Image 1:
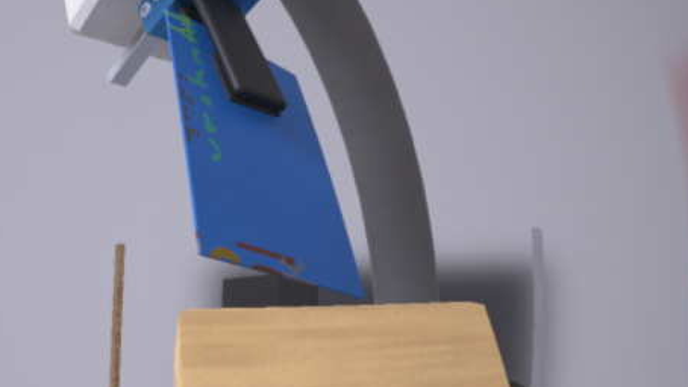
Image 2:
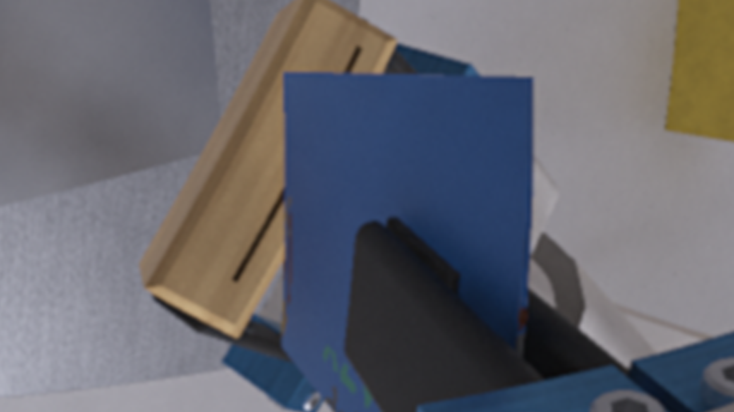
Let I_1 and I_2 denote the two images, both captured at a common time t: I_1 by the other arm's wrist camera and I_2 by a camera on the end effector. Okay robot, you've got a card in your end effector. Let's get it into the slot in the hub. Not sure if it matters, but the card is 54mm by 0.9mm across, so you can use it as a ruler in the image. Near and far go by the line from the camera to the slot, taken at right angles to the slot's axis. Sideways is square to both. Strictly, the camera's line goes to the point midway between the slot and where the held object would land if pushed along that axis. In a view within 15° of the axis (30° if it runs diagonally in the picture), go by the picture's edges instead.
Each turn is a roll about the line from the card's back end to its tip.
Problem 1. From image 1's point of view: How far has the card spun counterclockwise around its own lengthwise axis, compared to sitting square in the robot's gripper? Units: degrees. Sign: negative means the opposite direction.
0.0
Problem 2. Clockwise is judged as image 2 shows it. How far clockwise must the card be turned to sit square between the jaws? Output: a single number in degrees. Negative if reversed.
0.0
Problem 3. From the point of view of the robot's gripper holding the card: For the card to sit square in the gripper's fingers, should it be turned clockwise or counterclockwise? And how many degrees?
0.0°
